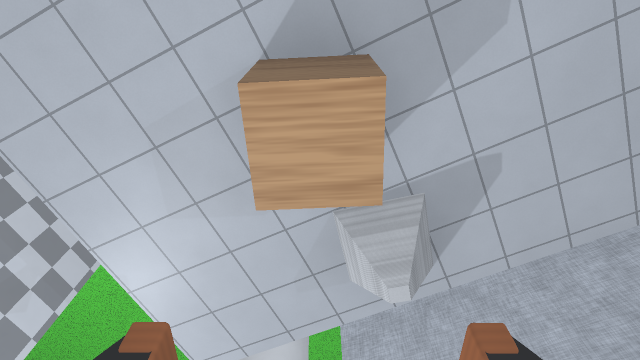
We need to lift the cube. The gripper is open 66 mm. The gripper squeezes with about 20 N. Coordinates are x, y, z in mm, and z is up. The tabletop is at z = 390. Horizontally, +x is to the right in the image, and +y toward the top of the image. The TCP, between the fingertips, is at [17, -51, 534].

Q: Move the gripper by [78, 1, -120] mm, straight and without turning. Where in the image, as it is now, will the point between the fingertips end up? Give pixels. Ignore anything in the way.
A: [470, 145]

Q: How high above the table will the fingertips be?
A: 24 mm

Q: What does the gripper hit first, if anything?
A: The cube
